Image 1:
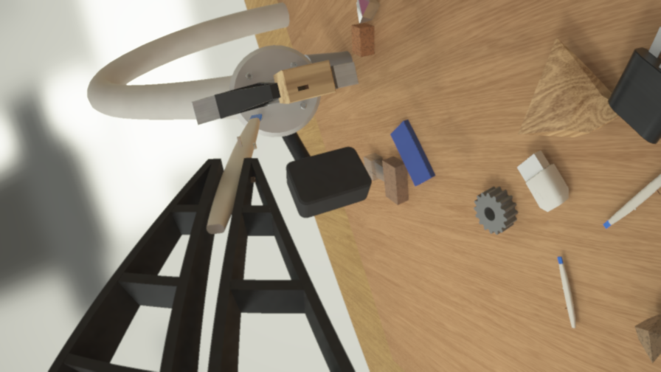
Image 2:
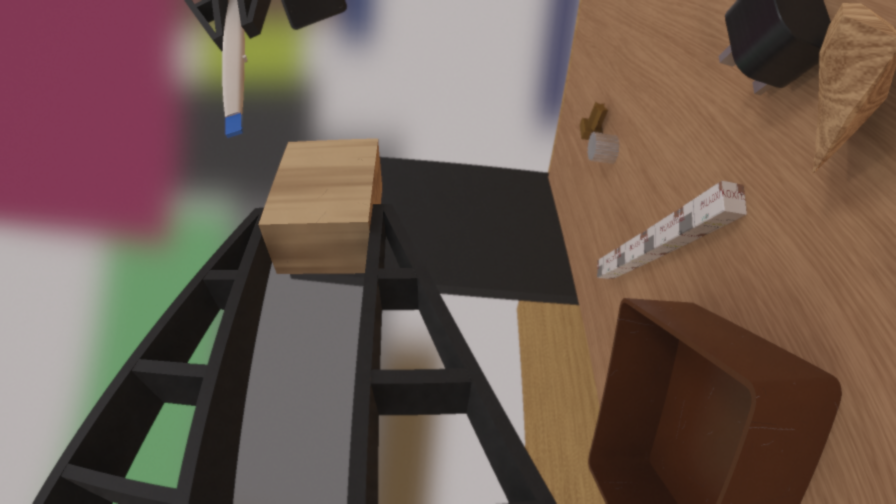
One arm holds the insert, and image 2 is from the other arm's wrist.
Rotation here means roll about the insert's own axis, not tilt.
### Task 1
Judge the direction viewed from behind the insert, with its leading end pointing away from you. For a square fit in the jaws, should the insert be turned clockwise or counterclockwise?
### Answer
Clockwise
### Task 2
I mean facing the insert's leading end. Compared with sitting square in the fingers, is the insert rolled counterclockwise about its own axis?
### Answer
No
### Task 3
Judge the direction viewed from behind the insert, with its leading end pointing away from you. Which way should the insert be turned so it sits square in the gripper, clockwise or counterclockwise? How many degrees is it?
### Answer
Clockwise, 9°
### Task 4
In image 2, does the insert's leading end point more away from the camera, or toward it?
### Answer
Toward
